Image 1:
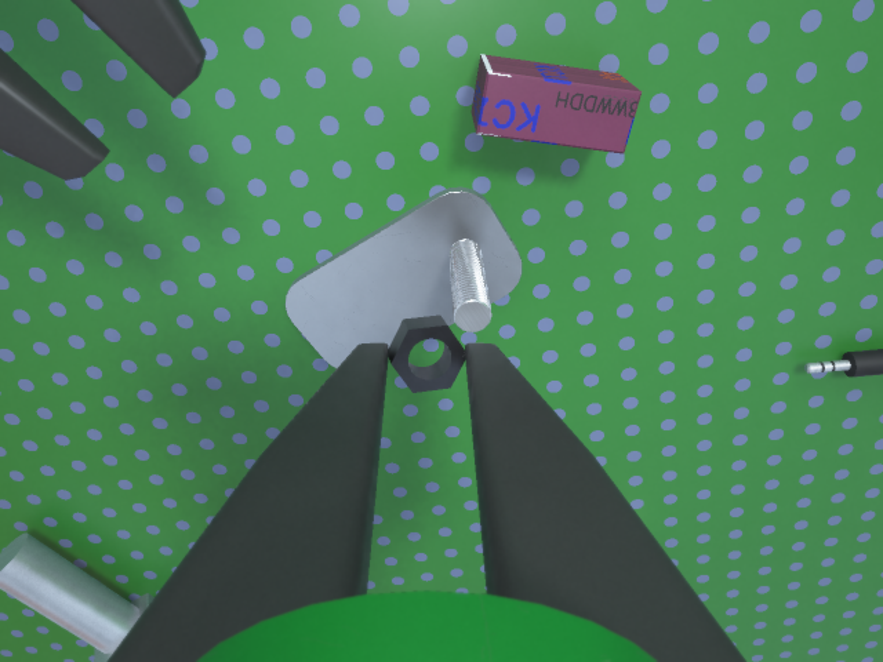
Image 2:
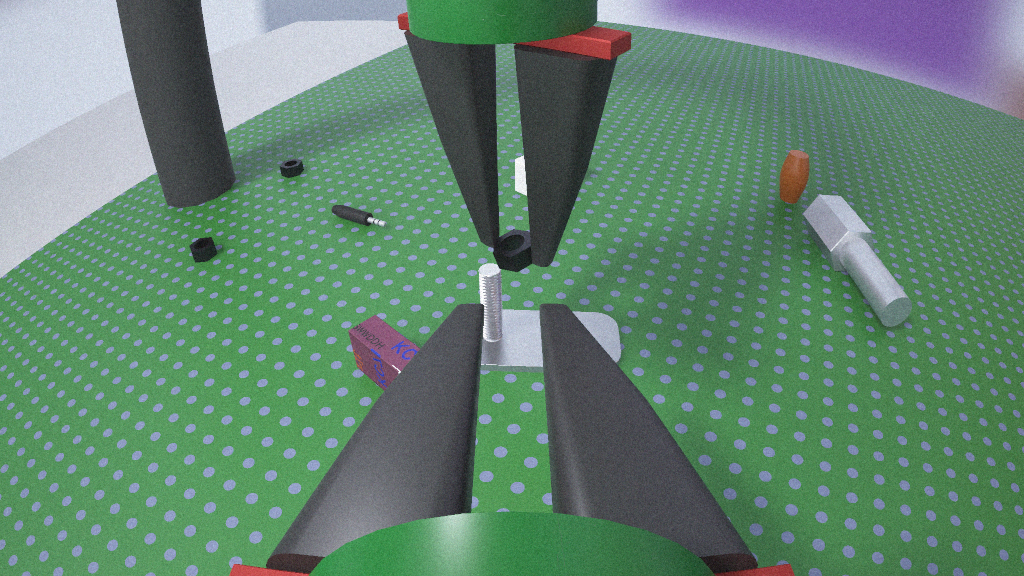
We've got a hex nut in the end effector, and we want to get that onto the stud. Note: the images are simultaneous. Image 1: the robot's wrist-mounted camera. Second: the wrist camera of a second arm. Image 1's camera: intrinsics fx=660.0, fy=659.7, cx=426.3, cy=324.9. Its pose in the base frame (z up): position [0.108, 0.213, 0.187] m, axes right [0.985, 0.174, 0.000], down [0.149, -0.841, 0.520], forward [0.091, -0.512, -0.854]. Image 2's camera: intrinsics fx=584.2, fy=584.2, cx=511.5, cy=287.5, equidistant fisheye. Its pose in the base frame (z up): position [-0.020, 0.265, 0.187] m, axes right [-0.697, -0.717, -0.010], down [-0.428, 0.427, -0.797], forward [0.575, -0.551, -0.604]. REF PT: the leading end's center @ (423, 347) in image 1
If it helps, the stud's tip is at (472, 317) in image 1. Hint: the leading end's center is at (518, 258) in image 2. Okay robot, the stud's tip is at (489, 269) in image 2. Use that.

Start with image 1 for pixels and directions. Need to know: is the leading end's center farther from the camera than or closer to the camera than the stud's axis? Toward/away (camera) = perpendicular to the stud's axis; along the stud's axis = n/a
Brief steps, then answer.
Image 1: leading end at (423, 347), stud at (472, 317)
Image 2: leading end at (518, 258), stud at (489, 269)
Let g be the gap along the axis, d the offset away from image 1's camera, and s the offset to the right in image 1
s ≈ -12.7 mm
In image 1 it looks 6.1 mm out along the axis: 0.51 g + 0.86 d + 0.06 s = 6.1
In image 2 it looks 4.1 mm out along the axis: 0.82 g + 0.47 d + 0.33 s = 4.1
Solving: g = 8.4 mm, d = 3.0 mm
=> farther
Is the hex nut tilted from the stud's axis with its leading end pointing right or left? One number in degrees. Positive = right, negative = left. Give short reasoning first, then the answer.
Leading end at (423, 347)
10 mm back along its center line: (431, 361)
If it were straight, that would be at (423, 370)
The difference has a component of 8.3 px right
At about 4.28 px/mm, that's 8.3 / 4.28 = 1.9 mm
Its rear end leans asin(1.9 / 10) = 11° that way, so its leading end points left
=> -11
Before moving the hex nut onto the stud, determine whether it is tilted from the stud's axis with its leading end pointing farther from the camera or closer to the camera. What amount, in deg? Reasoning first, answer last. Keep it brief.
Leading end at (423, 347)
10 mm back along its center line: (431, 361)
If it were straight, that would be at (423, 370)
The difference has a component of 7.6 px closer to the camera
At about 3.52 px/mm, that's 7.6 / 3.52 = 2.2 mm
Its rear end leans asin(2.2 / 10) = 13° that way, so its leading end points farther from the camera
=> farther, 13 deg
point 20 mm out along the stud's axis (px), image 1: (477, 361)
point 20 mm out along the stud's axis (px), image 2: (488, 229)
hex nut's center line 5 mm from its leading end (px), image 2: (514, 249)
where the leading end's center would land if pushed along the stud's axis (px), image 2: (518, 274)
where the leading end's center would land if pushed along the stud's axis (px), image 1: (423, 329)
